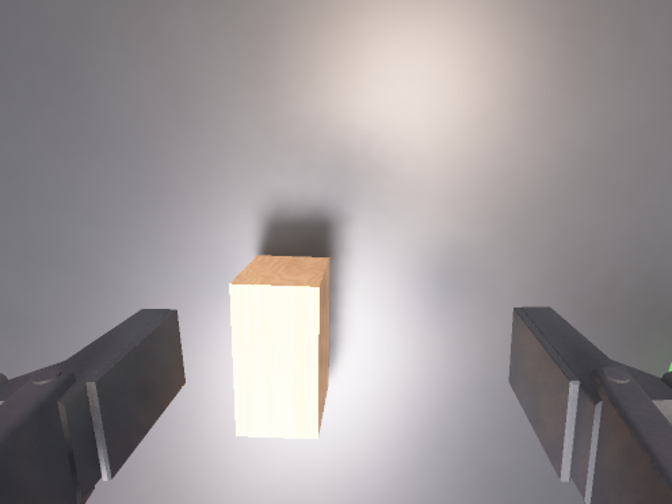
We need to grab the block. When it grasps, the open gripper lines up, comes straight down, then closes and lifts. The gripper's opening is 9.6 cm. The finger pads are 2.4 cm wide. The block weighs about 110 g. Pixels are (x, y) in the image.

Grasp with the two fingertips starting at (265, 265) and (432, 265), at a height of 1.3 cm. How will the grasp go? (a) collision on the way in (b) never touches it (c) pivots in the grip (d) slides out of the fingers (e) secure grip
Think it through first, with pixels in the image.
Way in: a finger hits the block at (246, 284).
Answer: a
